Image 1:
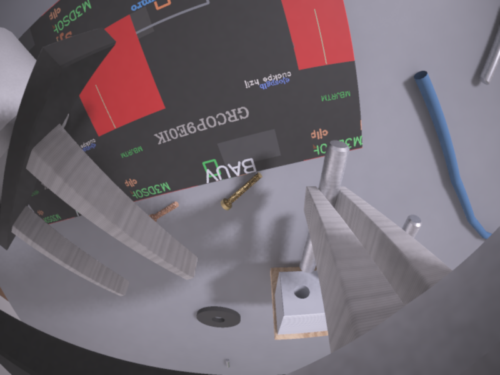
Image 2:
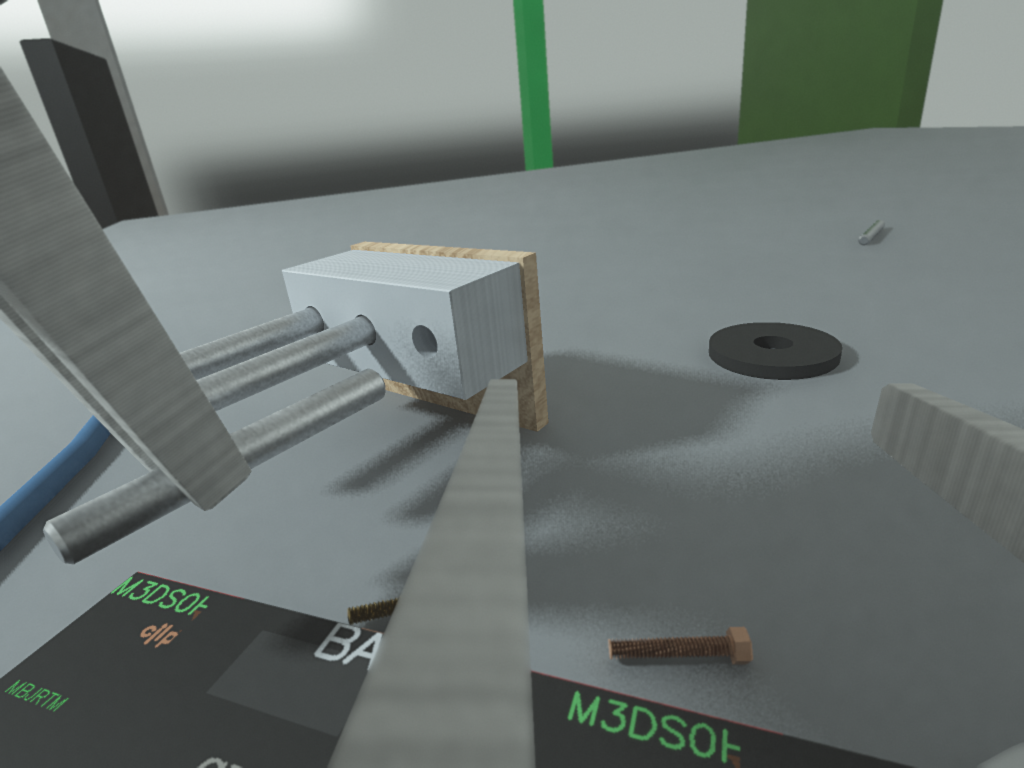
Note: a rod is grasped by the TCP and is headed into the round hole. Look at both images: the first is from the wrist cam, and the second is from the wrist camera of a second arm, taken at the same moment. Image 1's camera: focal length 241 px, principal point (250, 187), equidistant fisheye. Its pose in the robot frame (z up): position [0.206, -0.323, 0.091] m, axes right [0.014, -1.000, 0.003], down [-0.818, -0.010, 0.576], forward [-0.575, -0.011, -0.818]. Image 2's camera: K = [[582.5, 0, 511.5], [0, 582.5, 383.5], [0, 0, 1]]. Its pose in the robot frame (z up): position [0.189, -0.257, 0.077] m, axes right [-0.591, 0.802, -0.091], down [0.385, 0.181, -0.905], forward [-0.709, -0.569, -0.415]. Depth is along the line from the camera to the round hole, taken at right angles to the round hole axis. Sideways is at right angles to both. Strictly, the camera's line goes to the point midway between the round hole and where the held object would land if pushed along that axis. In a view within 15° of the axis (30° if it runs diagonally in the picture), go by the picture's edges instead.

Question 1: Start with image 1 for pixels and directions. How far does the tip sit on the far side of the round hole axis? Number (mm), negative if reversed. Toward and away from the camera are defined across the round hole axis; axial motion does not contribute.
3.6
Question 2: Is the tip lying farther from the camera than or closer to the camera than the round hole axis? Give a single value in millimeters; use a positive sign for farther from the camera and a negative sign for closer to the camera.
3.6
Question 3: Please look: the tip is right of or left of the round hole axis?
Left
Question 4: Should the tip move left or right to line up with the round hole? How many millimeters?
Right, 1.4 mm
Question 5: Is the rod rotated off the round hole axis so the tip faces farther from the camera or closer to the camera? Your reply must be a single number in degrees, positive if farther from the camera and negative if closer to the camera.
0
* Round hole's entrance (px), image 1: (301, 291)
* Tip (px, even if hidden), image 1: (307, 267)
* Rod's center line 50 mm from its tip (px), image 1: (333, 169)
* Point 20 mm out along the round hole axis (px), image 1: (310, 267)
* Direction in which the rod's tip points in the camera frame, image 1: [-0.01, 0.82, 0.58]
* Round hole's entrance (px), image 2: (424, 341)
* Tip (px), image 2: (376, 382)
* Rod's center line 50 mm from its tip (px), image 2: (122, 511)
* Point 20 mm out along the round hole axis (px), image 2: (355, 374)
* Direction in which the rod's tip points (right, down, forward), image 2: [0.59, -0.38, 0.71]
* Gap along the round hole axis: 15.1 mm
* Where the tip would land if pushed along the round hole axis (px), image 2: (426, 357)
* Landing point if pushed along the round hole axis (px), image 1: (301, 285)
